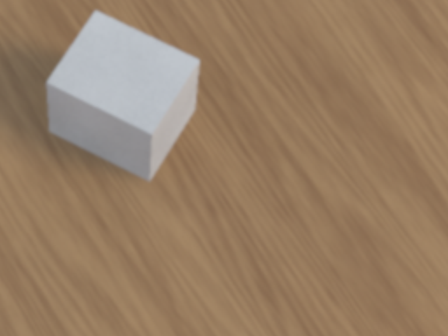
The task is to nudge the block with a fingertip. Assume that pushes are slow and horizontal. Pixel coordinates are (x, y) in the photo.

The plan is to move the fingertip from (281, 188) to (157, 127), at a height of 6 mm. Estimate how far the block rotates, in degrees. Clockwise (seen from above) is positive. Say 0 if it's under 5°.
0
